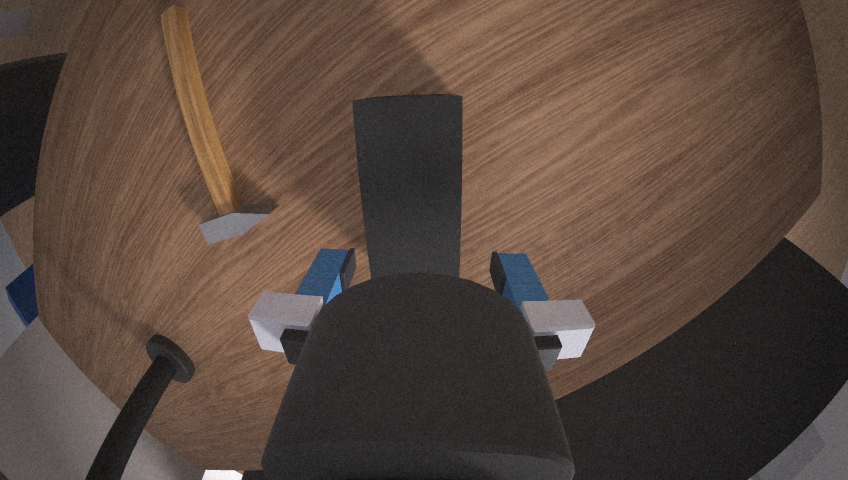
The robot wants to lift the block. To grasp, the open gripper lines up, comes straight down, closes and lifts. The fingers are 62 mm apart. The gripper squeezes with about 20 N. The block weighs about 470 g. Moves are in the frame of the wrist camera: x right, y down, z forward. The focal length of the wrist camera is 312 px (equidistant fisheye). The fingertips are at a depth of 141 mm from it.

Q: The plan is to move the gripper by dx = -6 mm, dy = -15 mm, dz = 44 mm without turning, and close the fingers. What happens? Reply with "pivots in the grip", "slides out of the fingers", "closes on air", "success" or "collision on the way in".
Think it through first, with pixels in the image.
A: Open fingertips: [362, 229] and [465, 231]
Their height above the table: 56 mm
Way in: clear.
The fingers overlap it by 10 mm from their tips.
Width at the pads: 54 mm
Once gripped, the pads press on it head-on.
Weight: about 470 g
Center of mass: [414, 208], 5 mm horizontally from the middle of where it's gripped
The pads can hold that.
Answer: success
